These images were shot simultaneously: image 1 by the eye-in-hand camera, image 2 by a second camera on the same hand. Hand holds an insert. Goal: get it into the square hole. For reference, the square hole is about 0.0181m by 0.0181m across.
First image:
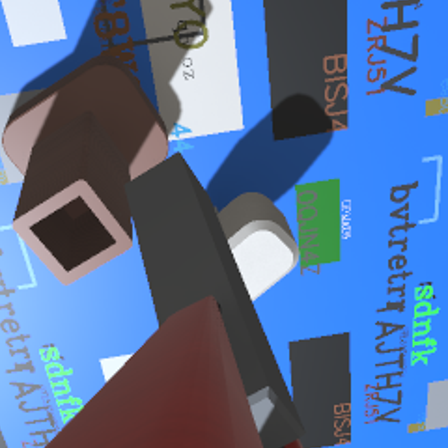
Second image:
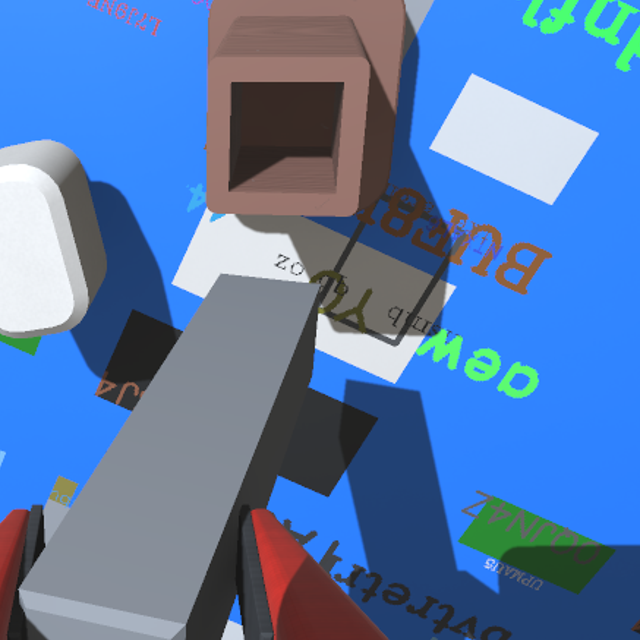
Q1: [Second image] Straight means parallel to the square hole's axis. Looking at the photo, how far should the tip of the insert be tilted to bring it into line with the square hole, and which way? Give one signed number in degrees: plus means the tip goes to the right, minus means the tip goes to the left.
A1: -9.0°
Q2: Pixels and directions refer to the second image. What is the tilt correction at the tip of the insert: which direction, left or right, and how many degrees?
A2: Left, 9.0°
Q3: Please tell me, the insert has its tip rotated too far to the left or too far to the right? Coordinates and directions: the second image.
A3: Too far to the right.
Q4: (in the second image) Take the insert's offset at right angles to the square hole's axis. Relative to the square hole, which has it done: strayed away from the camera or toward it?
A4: away
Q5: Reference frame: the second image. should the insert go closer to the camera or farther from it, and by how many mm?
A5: closer to the camera, 31.3 mm
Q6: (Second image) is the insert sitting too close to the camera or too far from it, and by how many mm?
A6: too far from the camera, 31.3 mm
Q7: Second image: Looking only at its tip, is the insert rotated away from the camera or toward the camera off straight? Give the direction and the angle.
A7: Toward the camera, 2.3°
